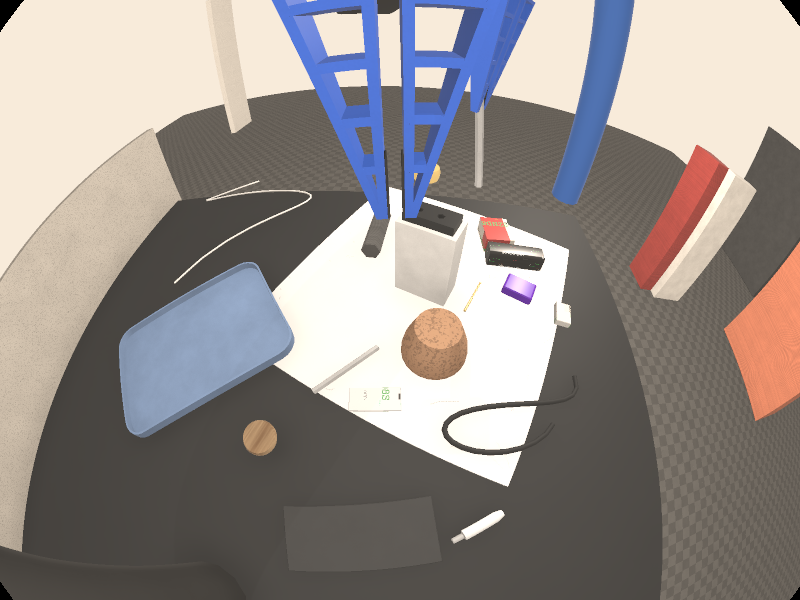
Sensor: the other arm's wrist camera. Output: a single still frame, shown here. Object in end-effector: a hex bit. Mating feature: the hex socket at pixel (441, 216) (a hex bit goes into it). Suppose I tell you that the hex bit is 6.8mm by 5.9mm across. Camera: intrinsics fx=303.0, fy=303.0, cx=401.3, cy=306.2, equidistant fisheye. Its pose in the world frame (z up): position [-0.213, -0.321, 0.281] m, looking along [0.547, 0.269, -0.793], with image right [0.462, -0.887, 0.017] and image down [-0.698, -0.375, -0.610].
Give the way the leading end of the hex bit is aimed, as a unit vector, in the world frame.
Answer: [0.12, -0.11, -0.99]
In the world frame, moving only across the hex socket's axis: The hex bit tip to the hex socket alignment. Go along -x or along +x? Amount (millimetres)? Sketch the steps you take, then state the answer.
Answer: Move right ≈ -29.4 mm, along [0.25, -0.97, 0.00]
Move to the far side ≈ 5.5 mm, along [0.97, 0.25, 0.00]
x: -29.4 × 0.25 + 5.5 × 0.97 = -2.0 mm
Answer: 2.0 mm -x
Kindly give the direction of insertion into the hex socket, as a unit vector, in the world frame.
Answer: [0.00, 0.00, -1.00]
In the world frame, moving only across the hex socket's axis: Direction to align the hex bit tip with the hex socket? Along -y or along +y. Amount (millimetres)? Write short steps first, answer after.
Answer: Move right ≈ -29.4 mm, along [0.25, -0.97, 0.00]
Move to the far side ≈ 5.5 mm, along [0.97, 0.25, 0.00]
y: -29.4 × -0.97 + 5.5 × 0.25 = 29.9 mm
Answer: 29.9 mm +y
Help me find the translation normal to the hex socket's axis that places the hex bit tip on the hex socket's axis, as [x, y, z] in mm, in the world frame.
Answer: [-2.0, 29.9, 0.0]
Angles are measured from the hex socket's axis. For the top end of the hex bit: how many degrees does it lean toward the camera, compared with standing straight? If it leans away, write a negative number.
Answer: +5°
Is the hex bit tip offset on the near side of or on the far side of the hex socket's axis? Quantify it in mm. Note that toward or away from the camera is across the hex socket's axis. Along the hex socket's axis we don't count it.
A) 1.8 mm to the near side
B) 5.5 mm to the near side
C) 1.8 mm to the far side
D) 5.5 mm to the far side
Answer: B
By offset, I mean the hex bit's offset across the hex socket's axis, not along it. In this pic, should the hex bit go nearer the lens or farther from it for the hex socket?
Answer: Farther
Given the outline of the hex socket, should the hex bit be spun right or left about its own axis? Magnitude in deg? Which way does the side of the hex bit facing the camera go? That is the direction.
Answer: Can't tell exactly from this view: somewhere between 31° left and 28° right. I'd look again from closer, or from another side.
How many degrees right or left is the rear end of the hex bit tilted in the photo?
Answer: 8° left.
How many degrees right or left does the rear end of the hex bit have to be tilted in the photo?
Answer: 8° right.
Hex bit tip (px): [478, 186]
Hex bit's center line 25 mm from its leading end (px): [479, 161]
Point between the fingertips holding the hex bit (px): [477, 110]
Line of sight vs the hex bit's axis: 57°
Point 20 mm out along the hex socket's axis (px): [443, 199]
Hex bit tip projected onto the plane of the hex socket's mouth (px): [470, 225]
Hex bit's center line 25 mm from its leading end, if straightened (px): [483, 160]
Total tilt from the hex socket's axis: 9°
